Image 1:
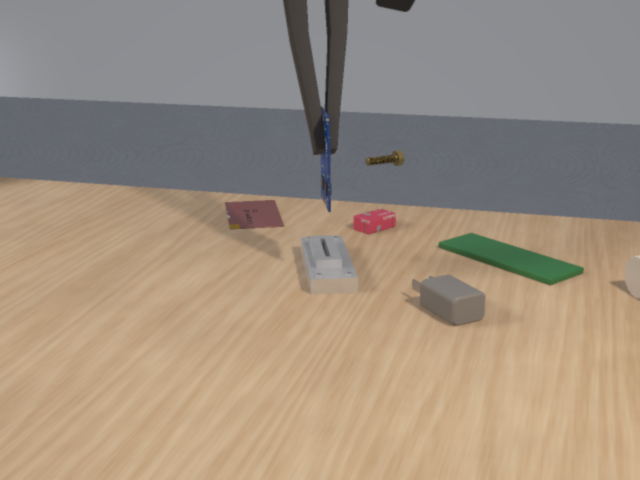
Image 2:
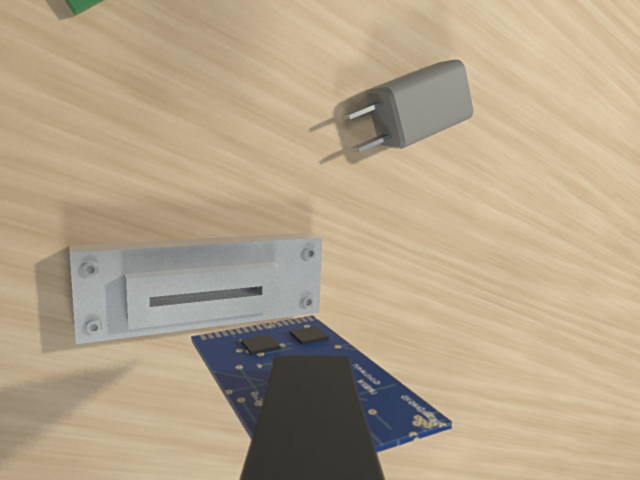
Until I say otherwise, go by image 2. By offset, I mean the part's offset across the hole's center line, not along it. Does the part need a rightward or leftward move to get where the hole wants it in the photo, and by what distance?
Leftward, 6 mm
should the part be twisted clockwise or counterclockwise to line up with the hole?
clockwise
